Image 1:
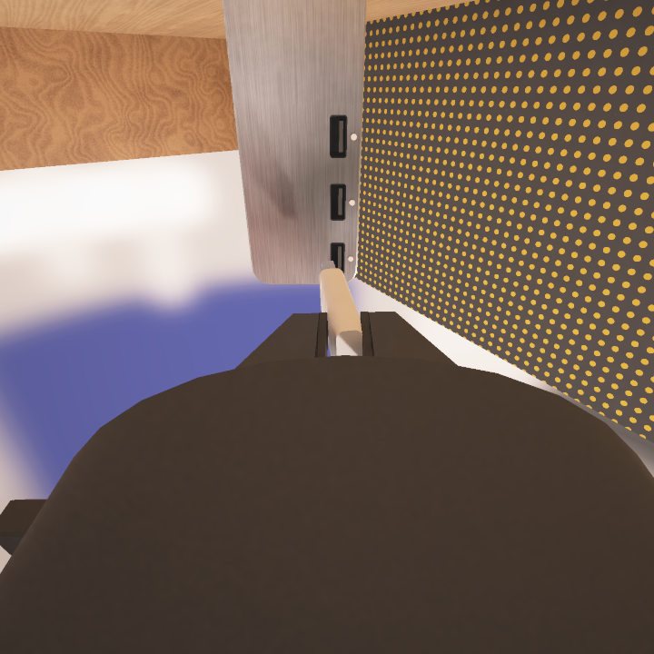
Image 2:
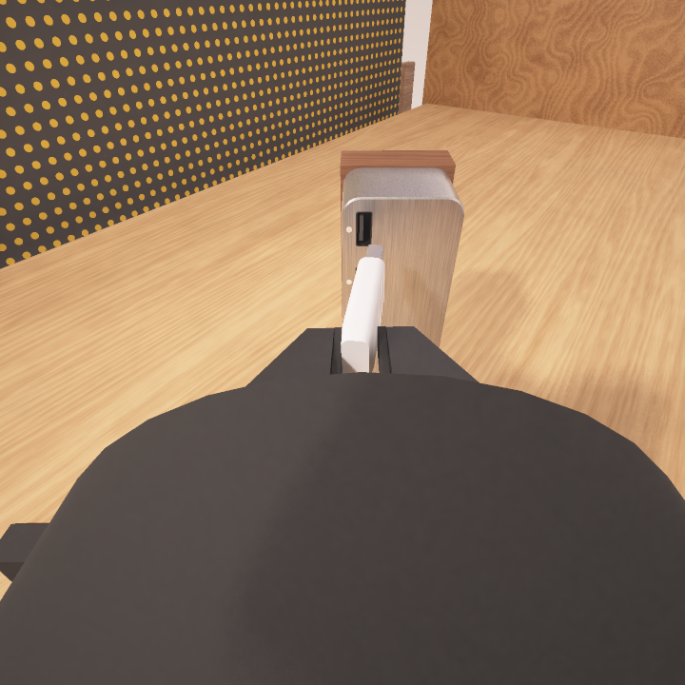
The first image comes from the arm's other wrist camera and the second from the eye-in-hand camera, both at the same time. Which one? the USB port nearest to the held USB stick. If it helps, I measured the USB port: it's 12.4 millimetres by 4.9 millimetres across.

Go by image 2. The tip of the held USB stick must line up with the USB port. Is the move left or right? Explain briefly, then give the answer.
Tip at (375, 261), USB port at (363, 229)
Gap along the axis ≈ 20.3 mm
Pushed straight in, it lands at (373, 232)
Its miss has a component of 9.5 px right
Scale that way ≈ 2.81 px/mm
Offset = 9.5 / 2.81 = 3.4 mm
=> Left
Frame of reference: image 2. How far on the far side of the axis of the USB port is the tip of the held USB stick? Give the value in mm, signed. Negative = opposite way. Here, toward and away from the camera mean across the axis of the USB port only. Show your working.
Image 2: tip at (375, 261), USB port at (363, 229)
Image 1: tip at (327, 276), USB port at (337, 258)
Let g be the gap along the axis, d the offset away from image 2's camera, and s the offset to the right in image 2
s ≈ 3.4 mm
In image 2 it looks 10.1 mm out along the axis: 0.44 g + 0.9 d - 0.02 s = 10.1
In image 1 it looks 6.3 mm out along the axis: 0.37 g - 0.93 d + 0.07 s = 6.3
Solving: g = 20.1 mm, d = 1.5 mm
=> +1.5
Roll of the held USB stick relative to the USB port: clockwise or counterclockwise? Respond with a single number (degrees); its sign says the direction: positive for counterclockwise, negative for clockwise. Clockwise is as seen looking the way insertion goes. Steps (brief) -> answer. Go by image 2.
Across its tip, its midline runs from (368, 261) to (382, 261)
Matched to the USB port, that would run from (368, 260) to (382, 261)
So it's rolled about 2° counterclockwise
=> +2
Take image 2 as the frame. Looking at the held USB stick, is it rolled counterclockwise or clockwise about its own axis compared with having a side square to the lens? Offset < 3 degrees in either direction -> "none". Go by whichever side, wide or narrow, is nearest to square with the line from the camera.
Counterclockwise
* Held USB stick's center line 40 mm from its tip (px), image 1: (344, 337)
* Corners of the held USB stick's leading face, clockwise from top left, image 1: (320, 261), (333, 260), (334, 291), (322, 292)
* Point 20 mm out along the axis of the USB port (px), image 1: (337, 279)
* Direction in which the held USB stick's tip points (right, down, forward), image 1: [-0.11, -0.51, 0.85]
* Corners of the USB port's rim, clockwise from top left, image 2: (357, 212), (371, 212), (370, 245), (356, 245)
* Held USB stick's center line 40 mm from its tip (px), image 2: (359, 341)
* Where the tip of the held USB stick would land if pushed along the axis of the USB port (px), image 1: (328, 255)
